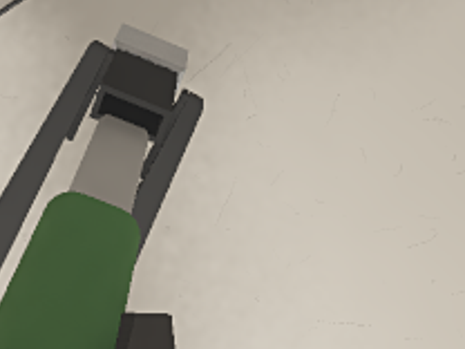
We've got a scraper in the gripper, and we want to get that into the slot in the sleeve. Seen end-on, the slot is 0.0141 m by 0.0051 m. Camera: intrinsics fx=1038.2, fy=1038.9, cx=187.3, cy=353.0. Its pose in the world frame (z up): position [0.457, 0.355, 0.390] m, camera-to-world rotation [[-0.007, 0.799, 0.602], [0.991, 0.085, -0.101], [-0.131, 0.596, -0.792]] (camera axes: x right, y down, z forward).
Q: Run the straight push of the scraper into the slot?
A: Yes. It's lined up and straight, so guide it straight in.
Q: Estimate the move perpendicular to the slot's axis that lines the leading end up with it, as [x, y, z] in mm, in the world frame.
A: [0.0, 0.4, 0.0]
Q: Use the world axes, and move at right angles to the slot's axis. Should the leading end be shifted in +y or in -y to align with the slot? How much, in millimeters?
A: 0.4 mm +y
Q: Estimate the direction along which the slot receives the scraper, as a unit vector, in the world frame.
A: [0.18, -0.10, -0.98]
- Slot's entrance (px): [130, 114]
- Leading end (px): [125, 124]
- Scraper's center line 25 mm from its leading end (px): [115, 155]
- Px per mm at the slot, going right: 4.5
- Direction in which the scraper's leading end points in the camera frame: [0.03, -0.44, 0.90]
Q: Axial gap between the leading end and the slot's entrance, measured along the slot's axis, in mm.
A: Unclear from nearly end-on: probably 0 to 21 mm. A side view would help.
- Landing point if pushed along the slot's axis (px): [128, 114]
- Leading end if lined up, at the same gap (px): [127, 124]
